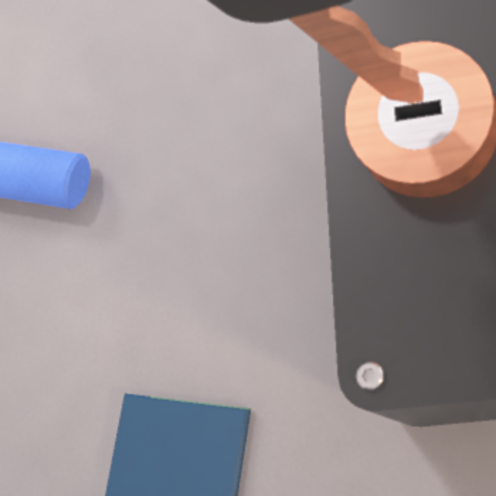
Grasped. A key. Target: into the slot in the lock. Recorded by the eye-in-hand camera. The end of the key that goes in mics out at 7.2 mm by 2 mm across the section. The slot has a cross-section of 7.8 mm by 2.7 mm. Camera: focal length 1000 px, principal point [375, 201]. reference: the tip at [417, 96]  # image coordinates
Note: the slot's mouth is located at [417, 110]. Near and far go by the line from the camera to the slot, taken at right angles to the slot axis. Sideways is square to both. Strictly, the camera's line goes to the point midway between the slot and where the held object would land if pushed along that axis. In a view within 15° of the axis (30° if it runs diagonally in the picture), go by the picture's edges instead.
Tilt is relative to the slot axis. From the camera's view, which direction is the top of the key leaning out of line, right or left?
Left
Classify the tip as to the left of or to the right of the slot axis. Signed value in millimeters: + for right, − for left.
1
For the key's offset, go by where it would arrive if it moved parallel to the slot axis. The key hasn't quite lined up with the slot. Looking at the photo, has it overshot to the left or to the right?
It has overshot to the right.
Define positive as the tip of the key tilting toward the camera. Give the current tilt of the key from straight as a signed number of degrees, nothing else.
6.1
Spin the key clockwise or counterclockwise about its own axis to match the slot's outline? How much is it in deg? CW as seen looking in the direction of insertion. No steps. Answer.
3.6° counterclockwise
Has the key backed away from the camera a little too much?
No
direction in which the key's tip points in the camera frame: [0.45, 0.27, 0.85]
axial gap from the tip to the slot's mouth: 7 mm
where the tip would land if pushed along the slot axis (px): [426, 113]
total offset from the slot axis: 2 mm
